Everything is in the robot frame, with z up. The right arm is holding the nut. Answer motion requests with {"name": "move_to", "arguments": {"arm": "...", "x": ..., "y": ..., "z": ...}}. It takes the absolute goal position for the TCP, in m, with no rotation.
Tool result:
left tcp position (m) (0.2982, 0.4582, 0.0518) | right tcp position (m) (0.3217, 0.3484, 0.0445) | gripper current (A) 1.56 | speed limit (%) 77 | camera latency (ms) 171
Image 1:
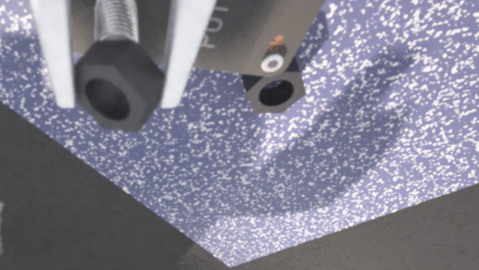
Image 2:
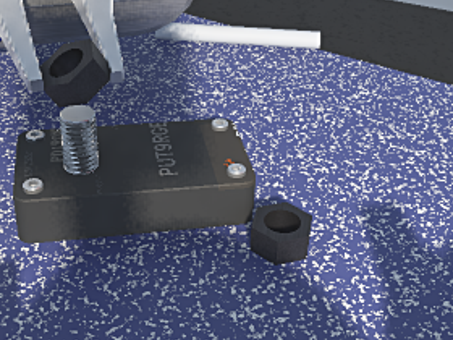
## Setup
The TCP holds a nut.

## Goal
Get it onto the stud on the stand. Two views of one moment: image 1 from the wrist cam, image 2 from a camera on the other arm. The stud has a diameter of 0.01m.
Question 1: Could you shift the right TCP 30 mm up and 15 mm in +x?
{"name": "move_to", "arguments": {"arm": "right", "x": 0.3367, "y": 0.3484, "z": 0.0745}}
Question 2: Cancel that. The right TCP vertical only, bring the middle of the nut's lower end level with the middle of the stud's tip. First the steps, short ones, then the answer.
Now at (0.3217, 0.3484, 0.0445)
Move by (0.0000, 0.0000, -0.0082)
x: 0.3217 + 0.0000 = 0.3217
y: 0.3484 + 0.0000 = 0.3484
z: 0.0445 - 0.0082 = 0.0363
So: {"name": "move_to", "arguments": {"arm": "right", "x": 0.3217, "y": 0.3484, "z": 0.0363}}
